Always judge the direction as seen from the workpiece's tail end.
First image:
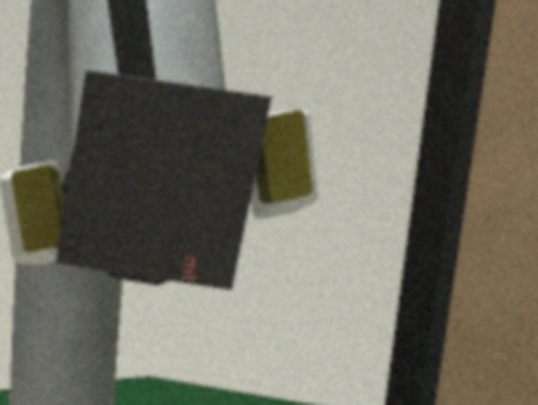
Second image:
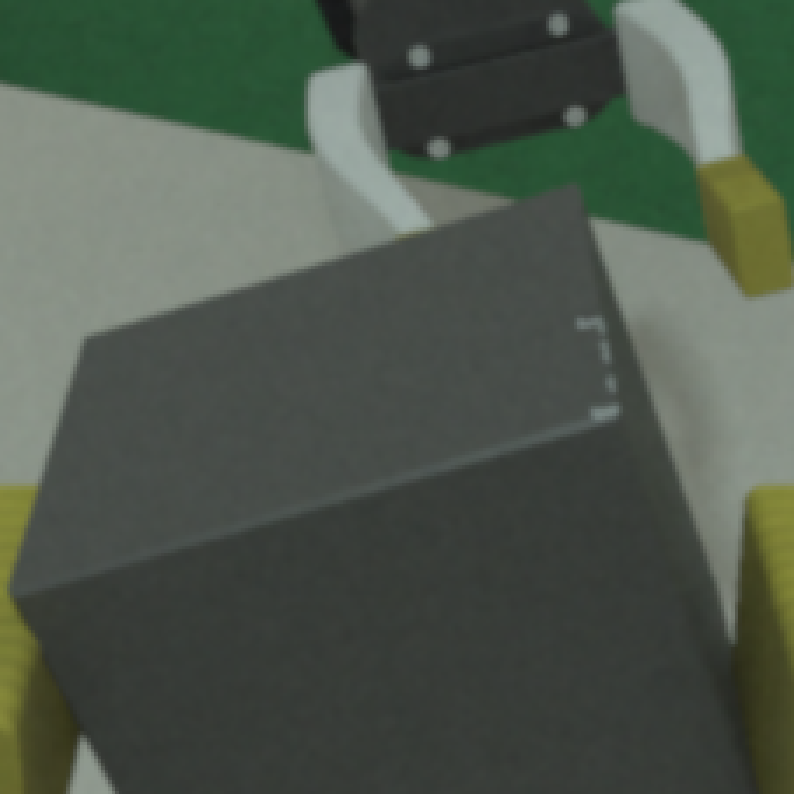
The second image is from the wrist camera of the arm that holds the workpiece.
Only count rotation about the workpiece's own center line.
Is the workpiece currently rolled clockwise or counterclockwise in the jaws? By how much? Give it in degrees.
counterclockwise, 19°
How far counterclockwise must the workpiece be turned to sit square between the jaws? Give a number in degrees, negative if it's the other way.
-19
